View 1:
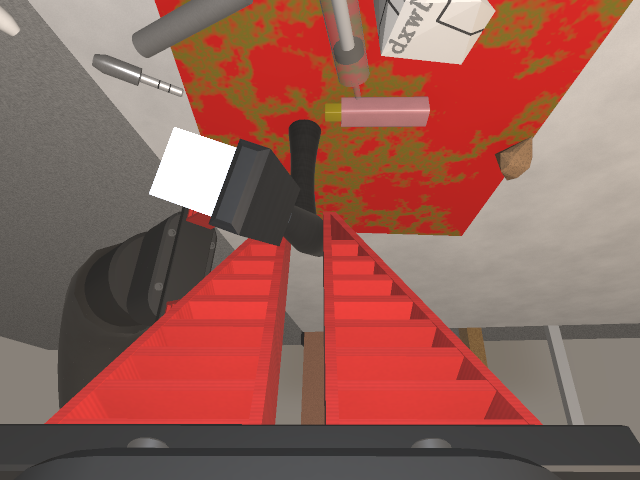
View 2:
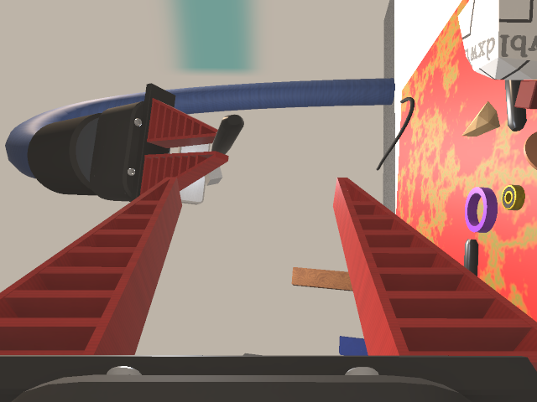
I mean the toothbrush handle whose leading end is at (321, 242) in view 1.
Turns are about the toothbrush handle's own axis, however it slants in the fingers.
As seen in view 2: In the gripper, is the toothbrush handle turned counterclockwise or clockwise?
counterclockwise
